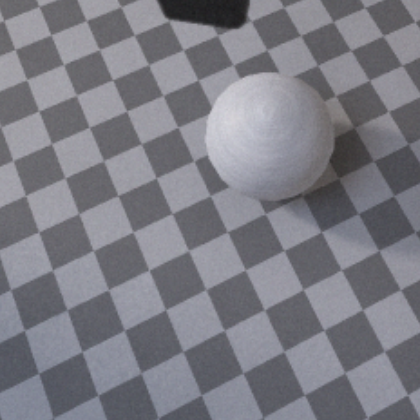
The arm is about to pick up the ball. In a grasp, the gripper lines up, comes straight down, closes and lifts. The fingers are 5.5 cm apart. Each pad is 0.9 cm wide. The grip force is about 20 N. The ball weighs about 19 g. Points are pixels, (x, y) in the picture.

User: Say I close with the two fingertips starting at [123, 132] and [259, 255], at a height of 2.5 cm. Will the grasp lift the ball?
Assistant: No.
